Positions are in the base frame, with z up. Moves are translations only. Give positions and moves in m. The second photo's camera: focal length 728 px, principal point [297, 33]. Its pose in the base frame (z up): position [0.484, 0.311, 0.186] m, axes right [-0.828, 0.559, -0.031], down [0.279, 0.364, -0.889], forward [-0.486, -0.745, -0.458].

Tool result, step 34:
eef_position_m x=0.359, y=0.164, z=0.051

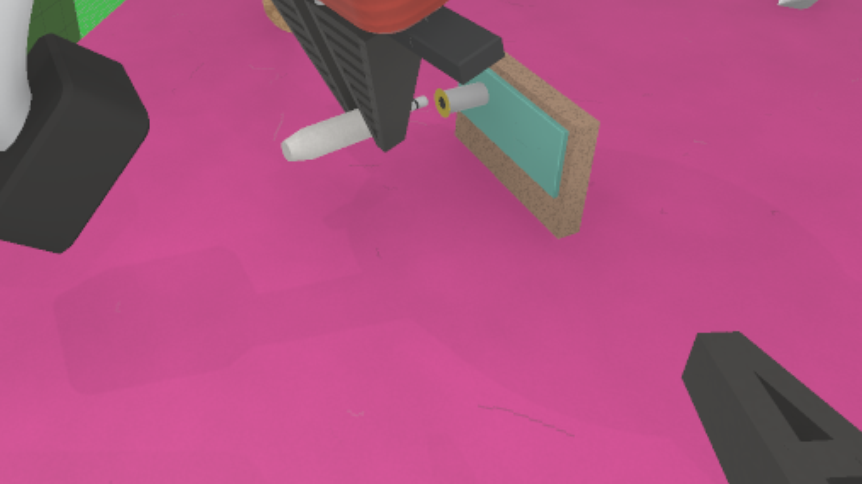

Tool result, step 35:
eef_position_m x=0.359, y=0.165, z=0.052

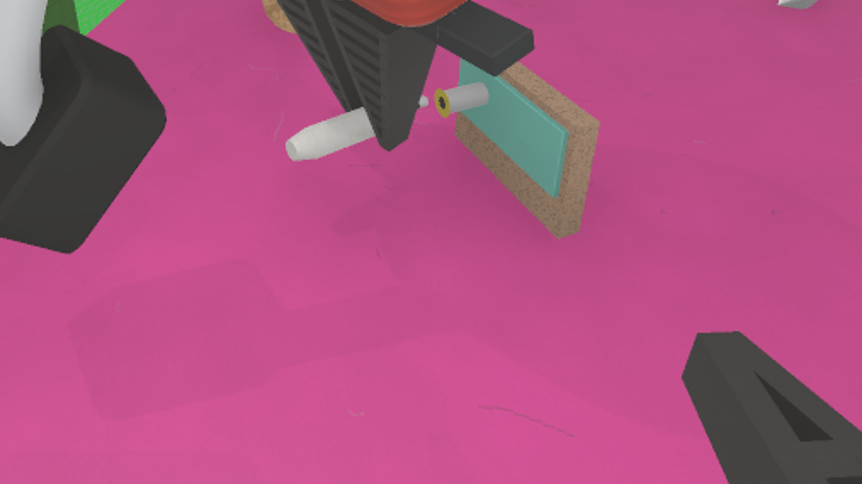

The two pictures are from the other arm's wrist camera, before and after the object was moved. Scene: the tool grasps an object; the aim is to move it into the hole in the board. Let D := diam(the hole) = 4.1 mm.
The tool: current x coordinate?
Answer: 0.359
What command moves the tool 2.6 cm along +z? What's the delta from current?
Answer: x=0.000, y=0.000, z=0.026
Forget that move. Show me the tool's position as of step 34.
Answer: x=0.359, y=0.164, z=0.051
